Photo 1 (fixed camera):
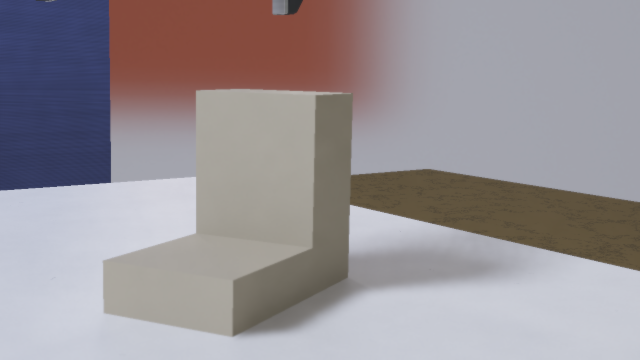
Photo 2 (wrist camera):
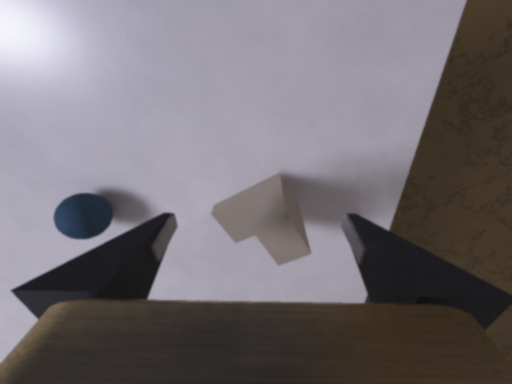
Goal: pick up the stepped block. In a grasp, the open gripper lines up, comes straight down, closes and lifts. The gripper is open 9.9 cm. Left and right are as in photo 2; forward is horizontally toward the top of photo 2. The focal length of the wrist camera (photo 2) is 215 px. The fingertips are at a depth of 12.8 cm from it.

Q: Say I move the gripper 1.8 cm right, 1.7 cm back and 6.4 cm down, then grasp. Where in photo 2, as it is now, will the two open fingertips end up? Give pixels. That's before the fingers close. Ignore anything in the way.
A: (224, 190) and (336, 190)

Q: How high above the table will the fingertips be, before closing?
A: 4.0 cm

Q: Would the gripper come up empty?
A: Yes.

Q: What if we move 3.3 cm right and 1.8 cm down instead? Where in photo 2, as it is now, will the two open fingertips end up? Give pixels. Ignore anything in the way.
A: (234, 203) and (384, 204)

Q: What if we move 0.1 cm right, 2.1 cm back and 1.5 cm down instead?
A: (191, 228) and (331, 229)

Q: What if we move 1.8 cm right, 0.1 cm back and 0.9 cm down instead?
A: (208, 212) and (365, 213)
